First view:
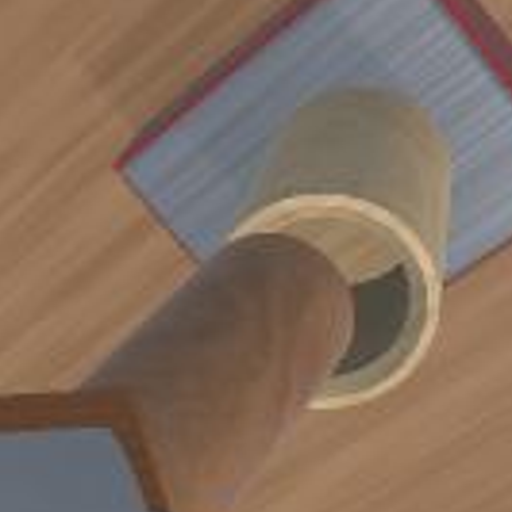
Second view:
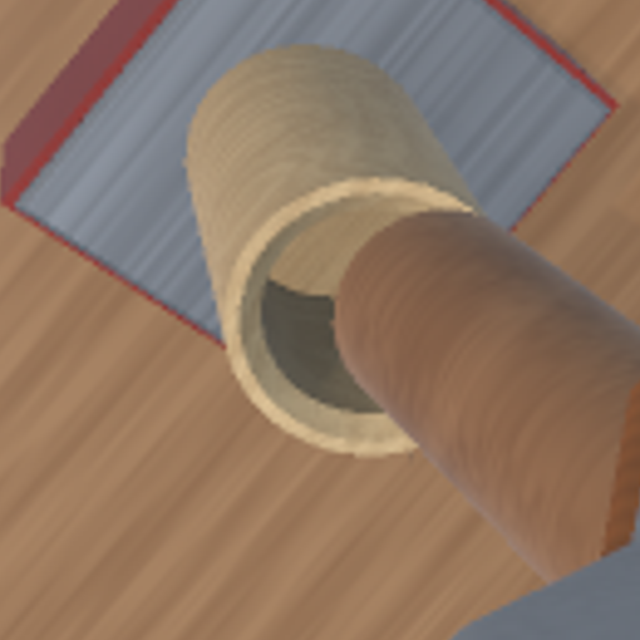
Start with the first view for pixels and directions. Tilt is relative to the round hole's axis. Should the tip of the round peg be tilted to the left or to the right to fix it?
The tip should be tilted to the left.
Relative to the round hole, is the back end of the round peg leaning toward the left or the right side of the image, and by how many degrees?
Toward the left side, 9.9 degrees
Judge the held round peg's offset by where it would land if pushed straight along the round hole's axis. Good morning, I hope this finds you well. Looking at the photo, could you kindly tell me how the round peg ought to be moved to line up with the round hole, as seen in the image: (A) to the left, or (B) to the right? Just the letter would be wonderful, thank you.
B
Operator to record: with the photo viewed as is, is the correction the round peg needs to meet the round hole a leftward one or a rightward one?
Rightward
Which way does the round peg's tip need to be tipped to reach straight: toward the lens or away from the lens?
Away from the lens, by 2.6°.
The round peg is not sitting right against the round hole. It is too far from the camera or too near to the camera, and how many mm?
Too far from the camera, by 1.6 mm.
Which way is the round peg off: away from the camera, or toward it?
away
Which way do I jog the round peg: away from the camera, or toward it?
toward
